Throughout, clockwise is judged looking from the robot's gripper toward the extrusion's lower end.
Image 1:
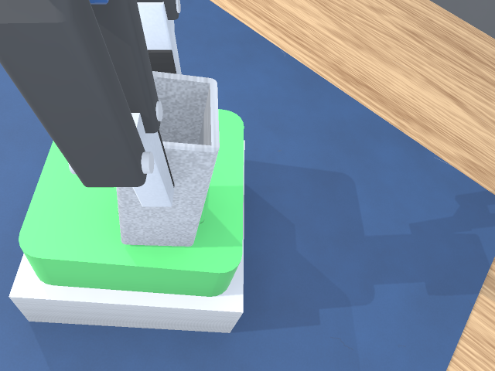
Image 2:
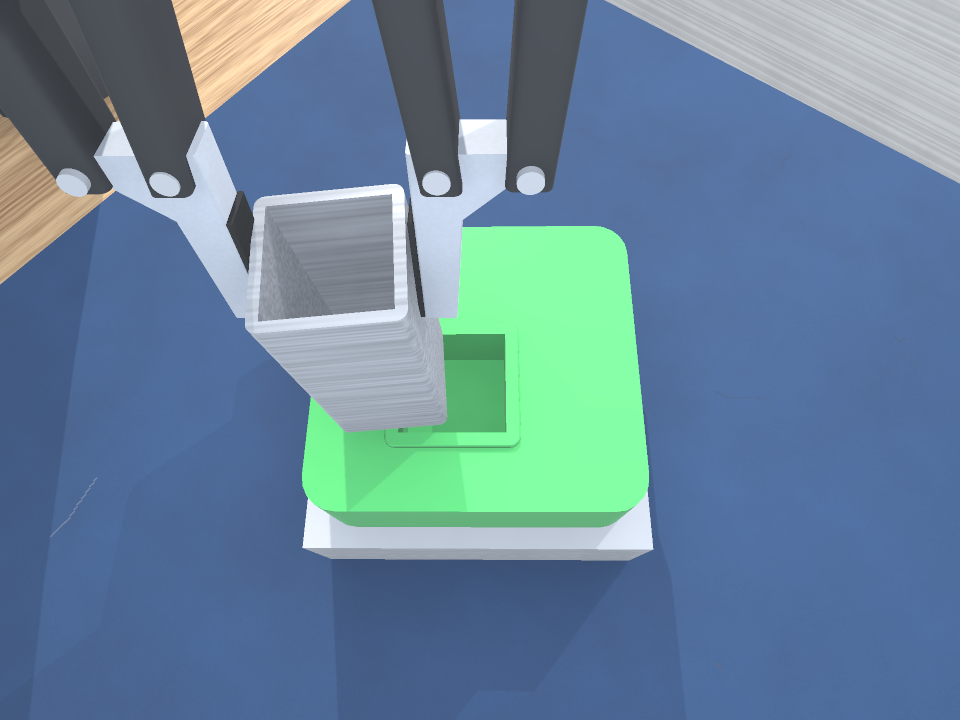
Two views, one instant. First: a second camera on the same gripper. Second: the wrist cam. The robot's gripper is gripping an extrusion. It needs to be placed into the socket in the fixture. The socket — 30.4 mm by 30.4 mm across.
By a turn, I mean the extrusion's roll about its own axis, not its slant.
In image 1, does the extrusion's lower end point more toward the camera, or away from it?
Away
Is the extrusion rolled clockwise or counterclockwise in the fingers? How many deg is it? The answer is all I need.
Counterclockwise, 4 degrees
